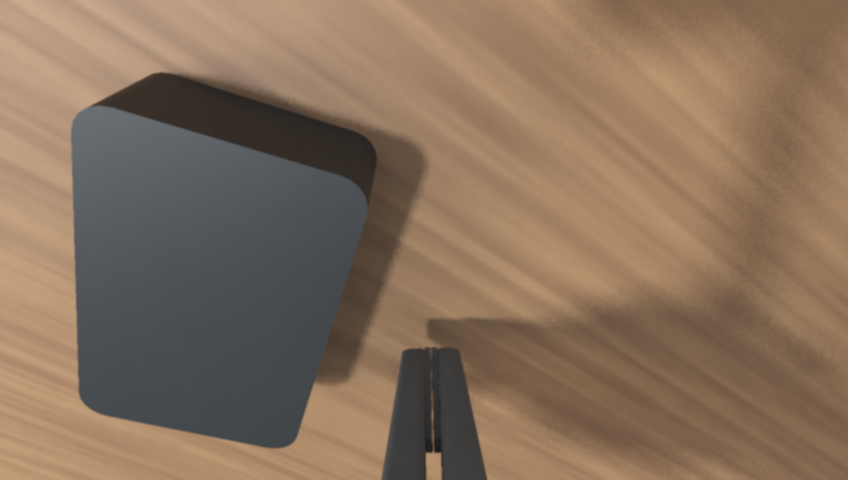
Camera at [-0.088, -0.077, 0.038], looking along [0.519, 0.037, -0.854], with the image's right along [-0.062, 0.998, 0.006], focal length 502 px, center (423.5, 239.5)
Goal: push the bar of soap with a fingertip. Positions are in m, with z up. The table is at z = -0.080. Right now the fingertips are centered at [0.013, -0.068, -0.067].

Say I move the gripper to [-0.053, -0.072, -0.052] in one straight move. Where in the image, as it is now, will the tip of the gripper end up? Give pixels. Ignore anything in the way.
[440, 154]

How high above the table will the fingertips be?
0.028 m

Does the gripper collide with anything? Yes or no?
No

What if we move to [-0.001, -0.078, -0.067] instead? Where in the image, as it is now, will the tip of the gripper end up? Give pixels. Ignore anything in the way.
[400, 312]
